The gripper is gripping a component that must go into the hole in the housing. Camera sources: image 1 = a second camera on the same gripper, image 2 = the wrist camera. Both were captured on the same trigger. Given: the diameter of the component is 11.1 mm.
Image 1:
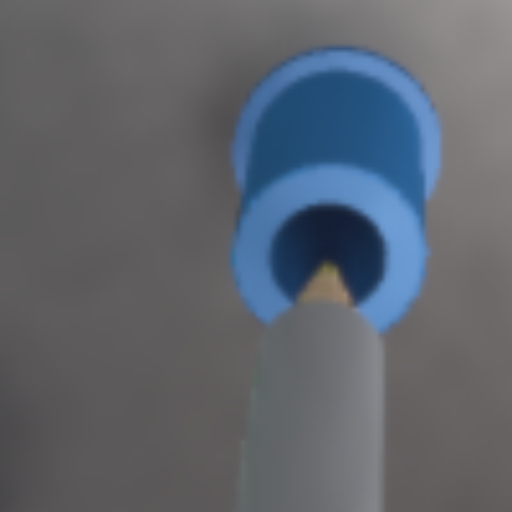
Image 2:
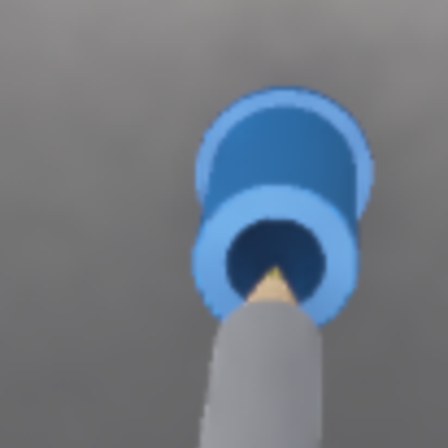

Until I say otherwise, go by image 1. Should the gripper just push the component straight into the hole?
Yes. It's lined up and straight, so guide it straight in.
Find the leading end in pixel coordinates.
(327, 269)
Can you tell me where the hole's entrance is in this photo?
(328, 258)
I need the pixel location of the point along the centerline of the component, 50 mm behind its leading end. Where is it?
(309, 490)
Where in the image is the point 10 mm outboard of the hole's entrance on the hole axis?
(325, 294)
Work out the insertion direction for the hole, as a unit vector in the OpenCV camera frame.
[0.15, -0.44, 0.89]
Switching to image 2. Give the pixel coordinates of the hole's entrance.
(275, 264)
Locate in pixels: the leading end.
(274, 273)
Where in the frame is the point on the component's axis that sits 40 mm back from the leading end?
(262, 414)
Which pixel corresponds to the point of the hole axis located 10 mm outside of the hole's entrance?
(272, 294)
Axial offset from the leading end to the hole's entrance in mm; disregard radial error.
3 mm
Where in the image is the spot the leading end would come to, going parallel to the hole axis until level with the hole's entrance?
(275, 264)
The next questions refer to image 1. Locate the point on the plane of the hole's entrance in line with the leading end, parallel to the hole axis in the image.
(328, 258)
